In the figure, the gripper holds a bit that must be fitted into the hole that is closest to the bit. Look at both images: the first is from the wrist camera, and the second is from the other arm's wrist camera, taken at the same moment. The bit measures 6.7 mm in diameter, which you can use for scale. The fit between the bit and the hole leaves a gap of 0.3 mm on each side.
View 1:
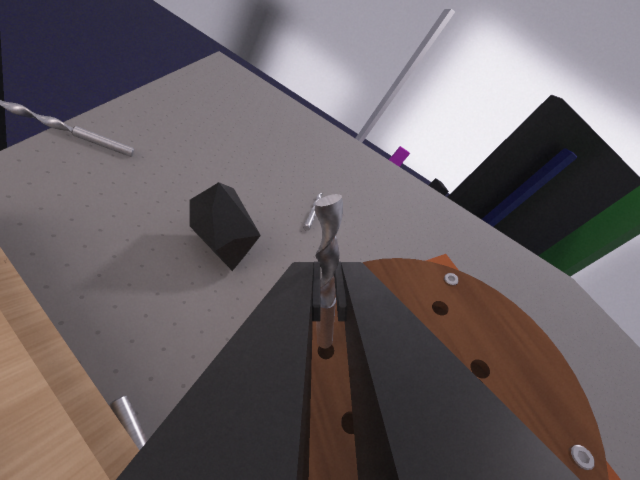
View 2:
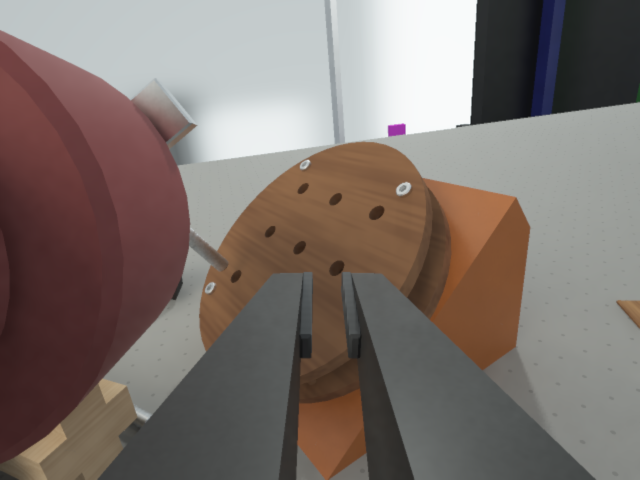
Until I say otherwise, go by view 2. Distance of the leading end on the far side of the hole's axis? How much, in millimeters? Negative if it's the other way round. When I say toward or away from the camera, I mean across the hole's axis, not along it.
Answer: 1.4
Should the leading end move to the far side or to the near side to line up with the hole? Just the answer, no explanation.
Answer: Near side
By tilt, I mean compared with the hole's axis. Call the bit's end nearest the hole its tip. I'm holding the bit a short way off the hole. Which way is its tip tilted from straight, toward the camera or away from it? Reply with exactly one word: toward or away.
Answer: toward
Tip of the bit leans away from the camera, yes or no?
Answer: No
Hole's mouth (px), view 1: (325, 350)
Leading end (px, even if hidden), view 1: (324, 341)
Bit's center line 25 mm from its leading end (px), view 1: (325, 311)
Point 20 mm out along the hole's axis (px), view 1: (322, 334)
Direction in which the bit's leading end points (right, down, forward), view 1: [0.00, 0.67, 0.74]
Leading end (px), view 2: (224, 266)
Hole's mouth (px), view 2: (235, 276)
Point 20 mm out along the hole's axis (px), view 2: (206, 255)
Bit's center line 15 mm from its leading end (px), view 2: (202, 248)
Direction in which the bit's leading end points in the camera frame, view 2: [0.55, 0.62, 0.56]
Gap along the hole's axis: 7.8 mm
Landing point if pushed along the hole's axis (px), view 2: (235, 274)
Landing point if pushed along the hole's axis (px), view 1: (325, 347)
